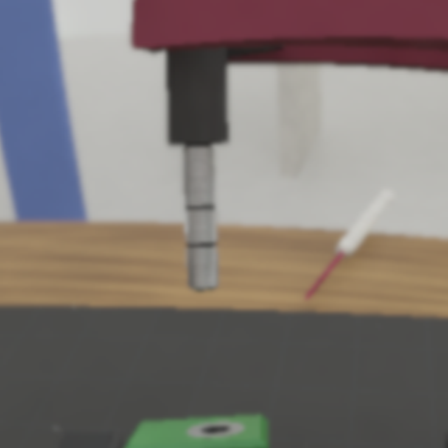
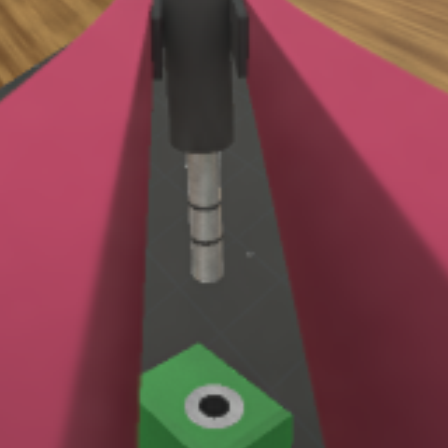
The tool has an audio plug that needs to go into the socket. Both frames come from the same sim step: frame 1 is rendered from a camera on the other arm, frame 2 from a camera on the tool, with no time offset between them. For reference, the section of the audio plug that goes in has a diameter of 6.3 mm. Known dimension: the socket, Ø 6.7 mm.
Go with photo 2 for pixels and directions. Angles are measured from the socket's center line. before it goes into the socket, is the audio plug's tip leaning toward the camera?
no

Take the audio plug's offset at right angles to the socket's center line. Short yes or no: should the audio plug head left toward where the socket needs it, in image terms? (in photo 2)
No

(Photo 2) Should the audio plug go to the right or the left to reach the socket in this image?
The right

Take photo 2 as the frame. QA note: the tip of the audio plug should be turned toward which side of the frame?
Left
